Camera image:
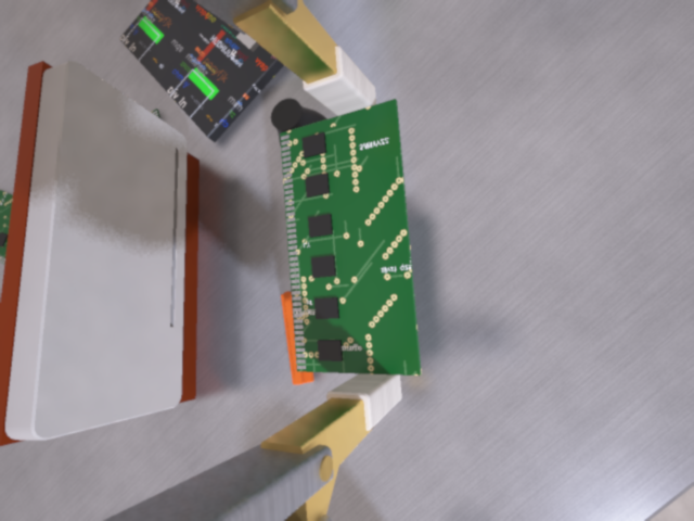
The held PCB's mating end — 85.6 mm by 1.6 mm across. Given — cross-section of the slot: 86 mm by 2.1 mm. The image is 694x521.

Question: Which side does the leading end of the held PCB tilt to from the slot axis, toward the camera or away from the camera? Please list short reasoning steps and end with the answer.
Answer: If it were straight, the held PCB would be seen about 65° from end-on
It's seen about 56° from end-on
Its tail end leans 65 - 56 = 9° toward the camera, so its leading end points away from the camera
Answer: away
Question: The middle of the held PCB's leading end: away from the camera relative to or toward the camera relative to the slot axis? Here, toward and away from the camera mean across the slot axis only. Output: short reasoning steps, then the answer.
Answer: Leading end at (289, 250), slot at (175, 233)
Gap along the axis ≈ 67.2 mm
Pushed straight in, it lands at (141, 272)
Its miss has a component of 41.2 px toward the camera
Scale that way ≈ 1.72 px/mm
Offset = 41.2 / 1.72 = 24.0 mm
Answer: toward
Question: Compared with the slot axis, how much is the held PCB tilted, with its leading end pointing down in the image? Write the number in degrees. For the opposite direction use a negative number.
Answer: 0
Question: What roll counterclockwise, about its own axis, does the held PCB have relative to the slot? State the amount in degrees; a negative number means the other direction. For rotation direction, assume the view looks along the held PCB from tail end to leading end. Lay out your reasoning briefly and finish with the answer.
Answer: Across its leading end, its midline runs from (281, 139) to (297, 365)
Matched to the slot, that would run from (290, 145) to (287, 367)
So it's rolled about 8° counterclockwise
Answer: 8
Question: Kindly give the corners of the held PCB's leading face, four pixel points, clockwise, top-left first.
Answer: (279, 139), (282, 140), (298, 364), (296, 365)
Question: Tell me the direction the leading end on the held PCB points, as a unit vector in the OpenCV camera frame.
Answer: [-0.89, 0.10, 0.44]
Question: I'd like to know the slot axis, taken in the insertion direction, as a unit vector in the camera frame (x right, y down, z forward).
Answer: [-0.95, 0.12, 0.29]
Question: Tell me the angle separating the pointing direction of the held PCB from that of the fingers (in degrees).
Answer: 90°
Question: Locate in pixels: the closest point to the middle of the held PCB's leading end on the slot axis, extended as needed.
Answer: (307, 210)
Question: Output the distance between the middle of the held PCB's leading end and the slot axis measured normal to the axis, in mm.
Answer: 27.8 mm
